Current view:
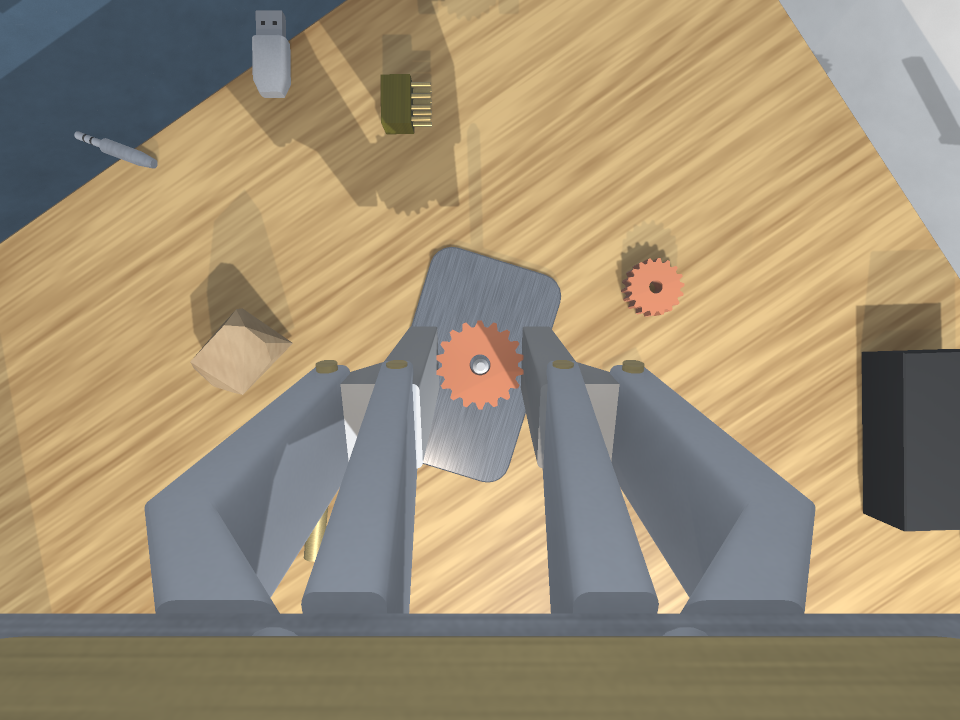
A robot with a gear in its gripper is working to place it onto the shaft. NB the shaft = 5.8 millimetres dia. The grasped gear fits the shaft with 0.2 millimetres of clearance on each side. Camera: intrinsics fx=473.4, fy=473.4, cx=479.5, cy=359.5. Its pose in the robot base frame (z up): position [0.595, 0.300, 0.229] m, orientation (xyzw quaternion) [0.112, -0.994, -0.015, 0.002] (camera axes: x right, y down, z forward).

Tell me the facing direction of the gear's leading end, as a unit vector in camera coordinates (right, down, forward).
[0.00, -0.03, 1.00]

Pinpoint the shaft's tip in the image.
(480, 366)

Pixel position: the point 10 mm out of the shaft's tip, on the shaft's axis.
(480, 367)

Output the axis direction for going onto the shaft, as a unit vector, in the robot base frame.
[0.00, 0.00, -1.00]

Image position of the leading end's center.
(480, 363)

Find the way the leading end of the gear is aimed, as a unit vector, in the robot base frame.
[0.00, 0.00, -1.00]

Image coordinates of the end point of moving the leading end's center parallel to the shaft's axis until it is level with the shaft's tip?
(480, 361)

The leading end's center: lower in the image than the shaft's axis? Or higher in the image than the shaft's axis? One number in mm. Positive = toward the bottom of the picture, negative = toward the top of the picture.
-2.0

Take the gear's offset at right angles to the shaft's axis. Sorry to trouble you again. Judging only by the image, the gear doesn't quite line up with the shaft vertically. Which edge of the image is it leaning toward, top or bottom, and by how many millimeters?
Top, 2.0 mm

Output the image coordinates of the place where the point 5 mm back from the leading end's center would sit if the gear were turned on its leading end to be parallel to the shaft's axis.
(480, 364)

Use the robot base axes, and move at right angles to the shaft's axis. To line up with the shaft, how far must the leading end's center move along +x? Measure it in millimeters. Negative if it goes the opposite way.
-0.7

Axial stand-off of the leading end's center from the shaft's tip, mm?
Can't tell exactly when looking along the axis: roughly 16 to 34 mm. A look from the side would help.
